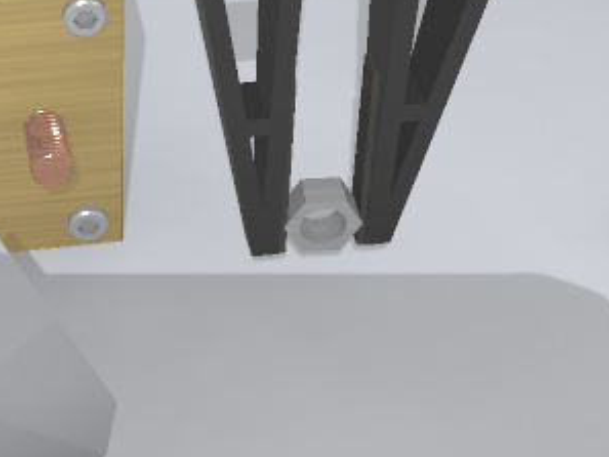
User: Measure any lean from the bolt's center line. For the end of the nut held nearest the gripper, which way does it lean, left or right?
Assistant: left
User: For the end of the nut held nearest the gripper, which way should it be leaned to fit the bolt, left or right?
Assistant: right
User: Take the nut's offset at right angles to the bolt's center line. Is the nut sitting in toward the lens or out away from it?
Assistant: out
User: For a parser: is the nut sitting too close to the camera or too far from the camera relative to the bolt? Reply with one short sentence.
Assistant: It is too far from the camera.
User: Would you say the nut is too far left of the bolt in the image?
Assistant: No
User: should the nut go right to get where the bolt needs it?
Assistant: no
